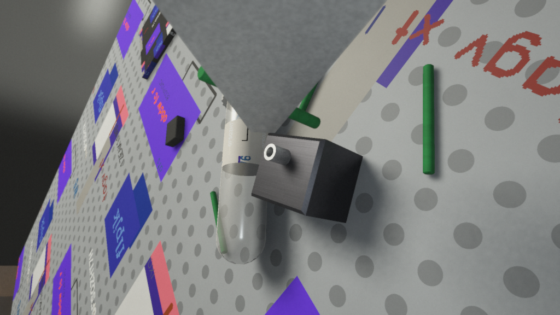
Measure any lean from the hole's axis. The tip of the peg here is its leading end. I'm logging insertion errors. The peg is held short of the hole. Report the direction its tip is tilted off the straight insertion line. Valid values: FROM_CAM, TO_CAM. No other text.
FROM_CAM

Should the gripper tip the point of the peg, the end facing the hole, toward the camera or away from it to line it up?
Toward the camera

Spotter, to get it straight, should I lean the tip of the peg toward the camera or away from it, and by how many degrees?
Toward the camera, 2°

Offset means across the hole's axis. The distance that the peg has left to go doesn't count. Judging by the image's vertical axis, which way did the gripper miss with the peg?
Up

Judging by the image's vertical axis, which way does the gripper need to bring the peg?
Down

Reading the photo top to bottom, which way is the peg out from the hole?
Toward the top

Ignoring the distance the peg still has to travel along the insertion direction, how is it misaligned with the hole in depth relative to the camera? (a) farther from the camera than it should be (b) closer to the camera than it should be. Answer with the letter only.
b

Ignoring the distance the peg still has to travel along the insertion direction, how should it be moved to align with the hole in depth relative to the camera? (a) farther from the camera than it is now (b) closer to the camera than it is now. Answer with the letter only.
a

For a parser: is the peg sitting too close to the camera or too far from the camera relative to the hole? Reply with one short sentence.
It is too close to the camera.

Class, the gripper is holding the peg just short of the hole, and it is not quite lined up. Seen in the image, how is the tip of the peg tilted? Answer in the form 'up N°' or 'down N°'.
up 2°
